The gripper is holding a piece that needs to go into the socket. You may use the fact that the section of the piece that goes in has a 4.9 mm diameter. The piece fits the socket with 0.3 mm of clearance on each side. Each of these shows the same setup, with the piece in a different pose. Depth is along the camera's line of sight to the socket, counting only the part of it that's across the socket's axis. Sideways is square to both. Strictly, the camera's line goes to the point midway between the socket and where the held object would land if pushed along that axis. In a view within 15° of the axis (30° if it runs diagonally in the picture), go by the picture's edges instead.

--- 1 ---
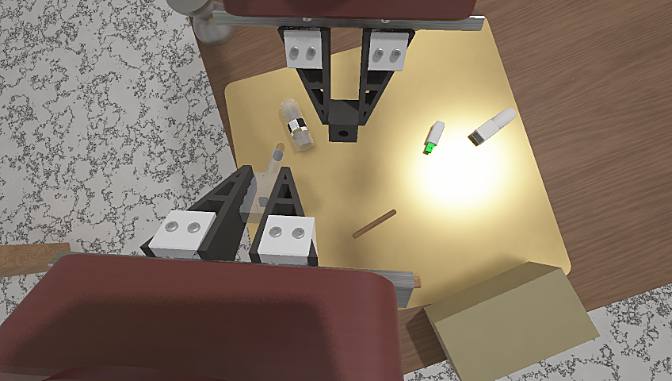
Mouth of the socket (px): [343, 133]
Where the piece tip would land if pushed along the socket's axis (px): [283, 133]

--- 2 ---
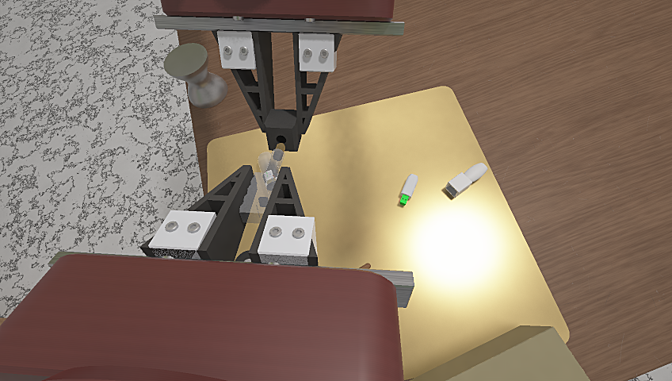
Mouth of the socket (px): [281, 139]
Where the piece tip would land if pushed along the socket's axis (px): [281, 144]

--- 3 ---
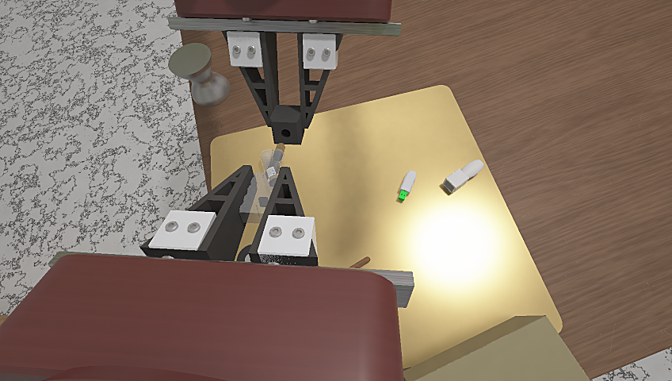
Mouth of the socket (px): [285, 133]
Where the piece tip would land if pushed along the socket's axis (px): [285, 133]

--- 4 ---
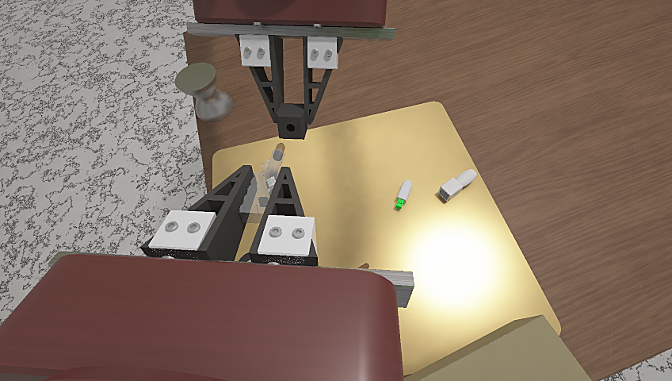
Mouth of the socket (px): [290, 127]
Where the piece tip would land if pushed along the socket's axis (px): [290, 123]

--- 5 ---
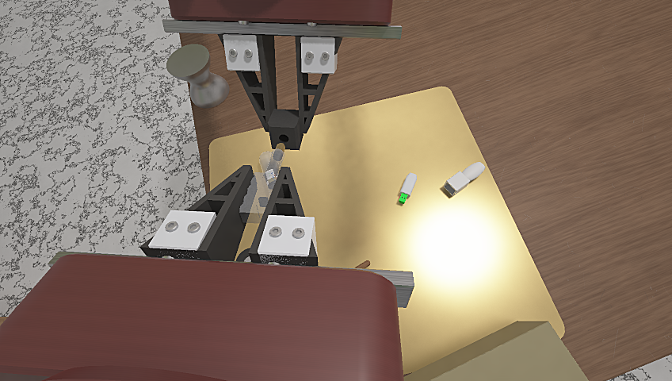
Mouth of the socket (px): [283, 138]
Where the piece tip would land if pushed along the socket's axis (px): [283, 138]

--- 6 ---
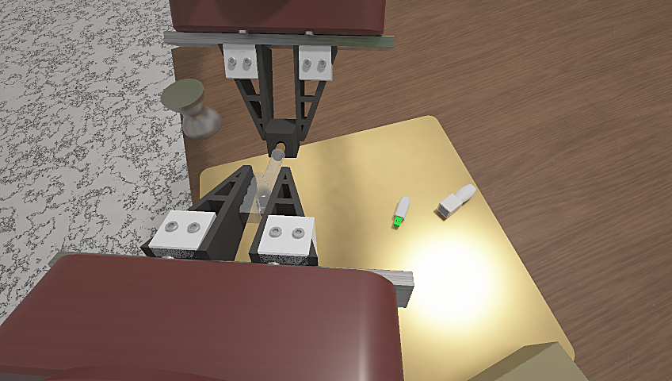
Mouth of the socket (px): [281, 145]
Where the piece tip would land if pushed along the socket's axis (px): [282, 142]

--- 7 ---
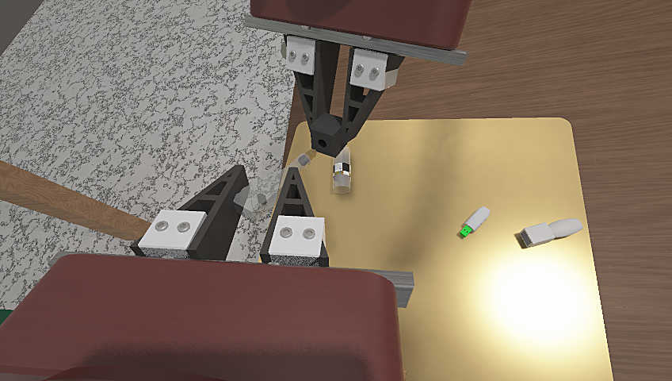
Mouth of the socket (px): [322, 143]
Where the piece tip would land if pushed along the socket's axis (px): [324, 140]

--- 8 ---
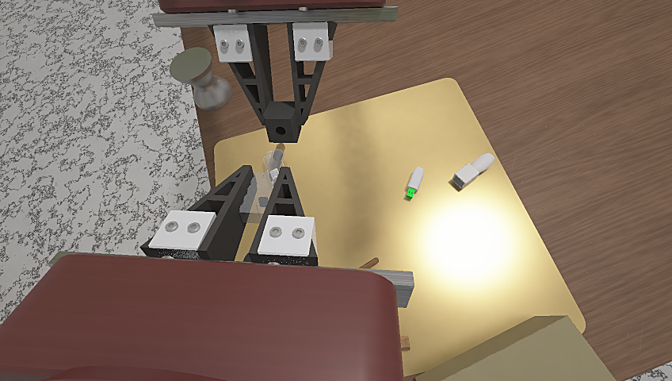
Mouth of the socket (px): [280, 131]
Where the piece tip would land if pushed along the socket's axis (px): [283, 139]
